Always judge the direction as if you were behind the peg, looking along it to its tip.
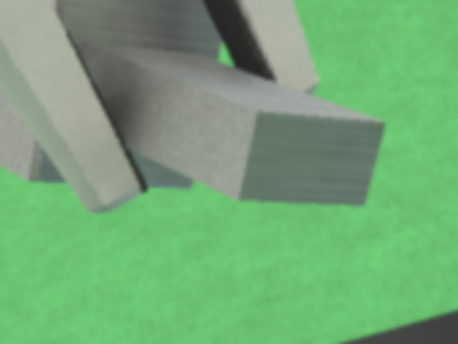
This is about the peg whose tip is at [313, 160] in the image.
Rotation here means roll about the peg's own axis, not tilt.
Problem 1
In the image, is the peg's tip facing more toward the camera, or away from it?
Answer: toward

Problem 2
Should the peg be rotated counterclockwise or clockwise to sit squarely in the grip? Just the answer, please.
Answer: clockwise

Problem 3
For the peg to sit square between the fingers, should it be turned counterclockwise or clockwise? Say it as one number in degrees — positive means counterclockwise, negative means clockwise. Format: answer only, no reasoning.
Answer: -31.9
